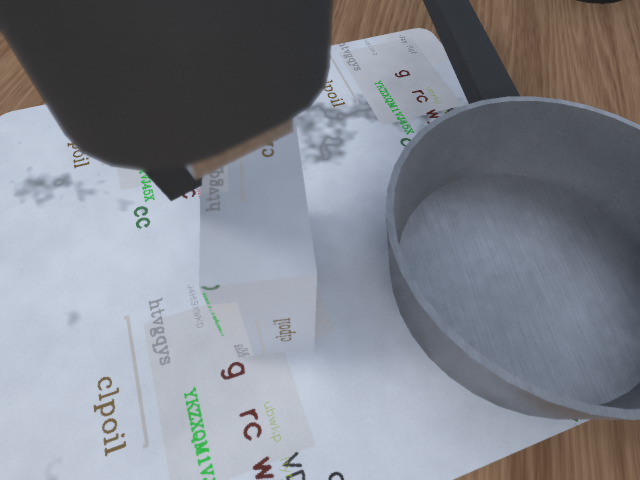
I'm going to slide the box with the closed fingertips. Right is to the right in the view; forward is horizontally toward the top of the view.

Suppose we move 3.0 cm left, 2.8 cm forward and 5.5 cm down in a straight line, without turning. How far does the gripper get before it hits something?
All the way
